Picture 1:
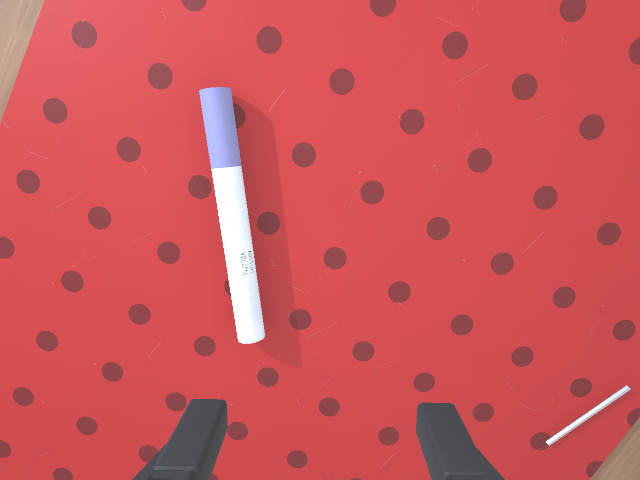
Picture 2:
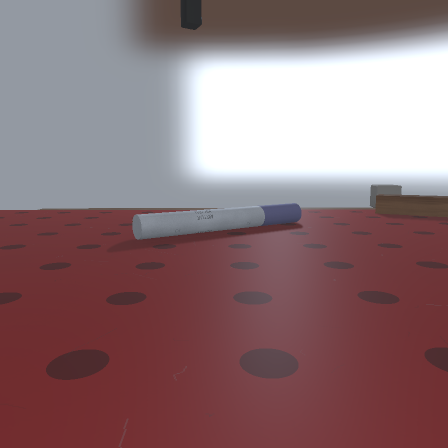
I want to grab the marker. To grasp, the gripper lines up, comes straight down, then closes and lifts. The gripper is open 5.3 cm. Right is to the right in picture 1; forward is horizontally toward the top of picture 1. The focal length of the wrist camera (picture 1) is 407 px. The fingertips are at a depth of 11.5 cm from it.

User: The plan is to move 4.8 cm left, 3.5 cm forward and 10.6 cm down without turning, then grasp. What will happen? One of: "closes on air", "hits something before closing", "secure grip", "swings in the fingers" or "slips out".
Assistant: closes on air

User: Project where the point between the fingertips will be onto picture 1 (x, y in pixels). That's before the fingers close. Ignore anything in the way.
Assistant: (231, 227)
